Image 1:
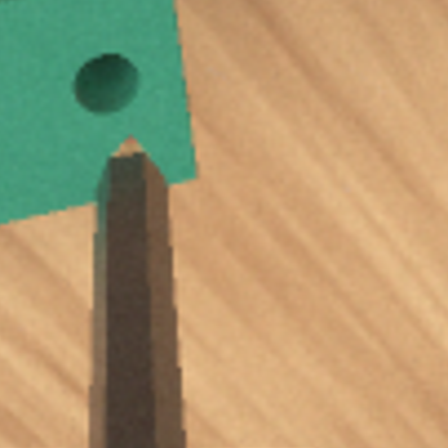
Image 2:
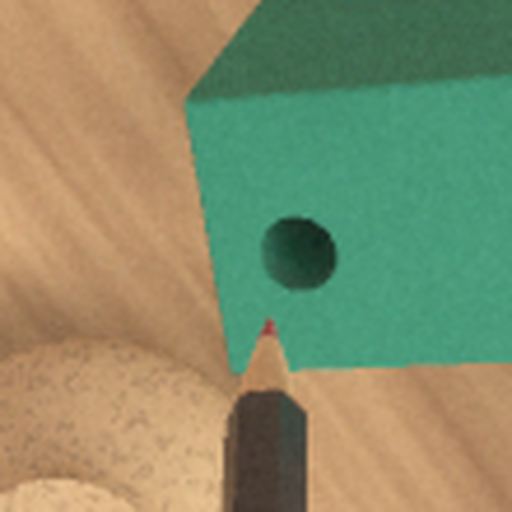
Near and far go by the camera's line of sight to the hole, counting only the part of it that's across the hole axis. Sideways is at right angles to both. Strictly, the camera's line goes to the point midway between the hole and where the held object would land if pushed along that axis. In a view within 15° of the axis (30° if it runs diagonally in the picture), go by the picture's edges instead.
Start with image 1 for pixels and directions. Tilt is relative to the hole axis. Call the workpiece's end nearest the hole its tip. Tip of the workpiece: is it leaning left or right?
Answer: Right.

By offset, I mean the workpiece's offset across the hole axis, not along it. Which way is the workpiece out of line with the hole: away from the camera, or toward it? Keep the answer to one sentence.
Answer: It is out of line toward the camera.

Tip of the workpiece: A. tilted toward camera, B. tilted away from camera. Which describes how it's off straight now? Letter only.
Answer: B

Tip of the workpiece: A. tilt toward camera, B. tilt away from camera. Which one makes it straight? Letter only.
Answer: A

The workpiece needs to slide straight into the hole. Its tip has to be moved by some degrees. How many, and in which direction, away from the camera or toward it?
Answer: 16 degrees, toward the camera.
